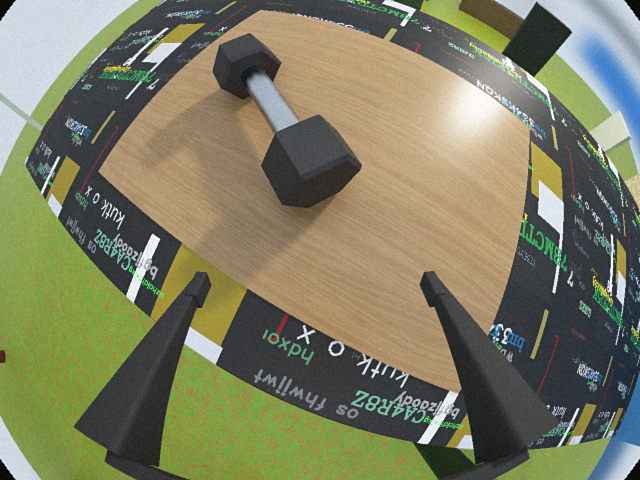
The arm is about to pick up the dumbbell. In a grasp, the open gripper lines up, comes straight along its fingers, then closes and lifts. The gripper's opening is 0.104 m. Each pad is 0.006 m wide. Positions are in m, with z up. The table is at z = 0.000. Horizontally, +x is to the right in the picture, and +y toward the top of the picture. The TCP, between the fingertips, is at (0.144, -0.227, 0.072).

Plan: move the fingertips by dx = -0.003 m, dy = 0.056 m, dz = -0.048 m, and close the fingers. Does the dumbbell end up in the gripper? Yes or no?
No

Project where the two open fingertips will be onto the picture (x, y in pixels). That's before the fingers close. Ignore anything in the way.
(239, 203) and (383, 203)
